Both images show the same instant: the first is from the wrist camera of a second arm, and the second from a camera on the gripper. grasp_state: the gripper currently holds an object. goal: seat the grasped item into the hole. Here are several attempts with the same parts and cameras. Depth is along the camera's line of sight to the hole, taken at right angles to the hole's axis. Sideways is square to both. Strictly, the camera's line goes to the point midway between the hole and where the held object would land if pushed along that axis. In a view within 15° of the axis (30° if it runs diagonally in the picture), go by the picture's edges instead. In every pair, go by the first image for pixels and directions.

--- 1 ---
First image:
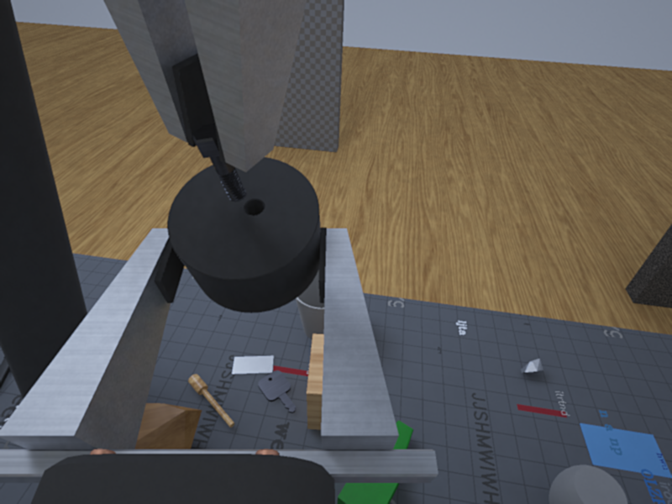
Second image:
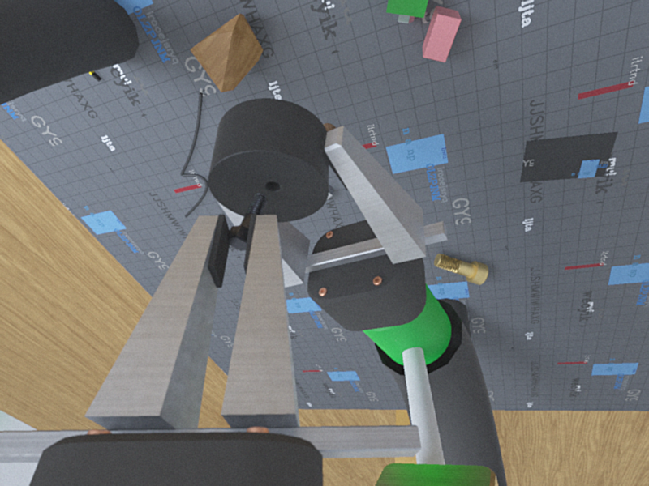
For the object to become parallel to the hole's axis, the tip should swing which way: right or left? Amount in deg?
5° left
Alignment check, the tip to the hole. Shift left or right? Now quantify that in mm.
3.9 mm right
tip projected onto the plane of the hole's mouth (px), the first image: (241, 204)

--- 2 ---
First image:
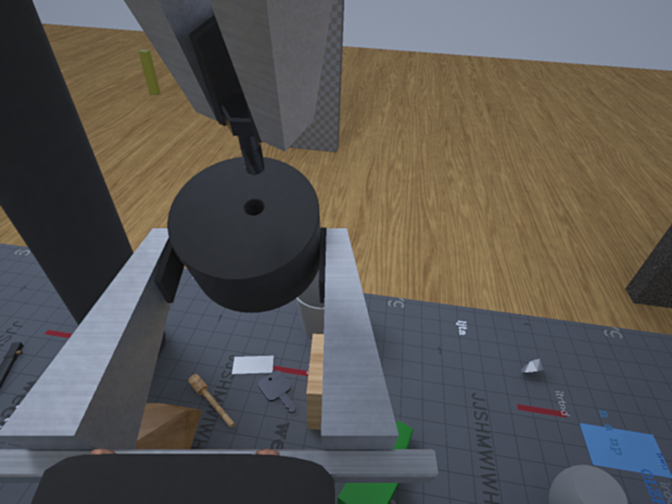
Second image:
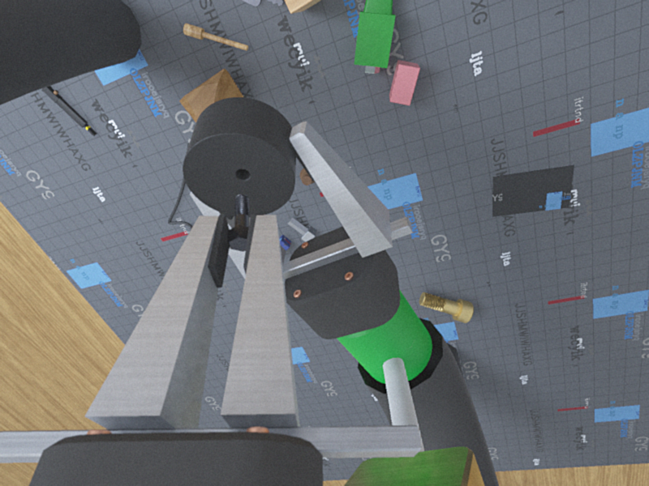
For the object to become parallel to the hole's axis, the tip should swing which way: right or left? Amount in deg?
2° right
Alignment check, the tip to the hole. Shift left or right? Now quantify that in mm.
3.7 mm left
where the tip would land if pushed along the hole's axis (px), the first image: (264, 204)
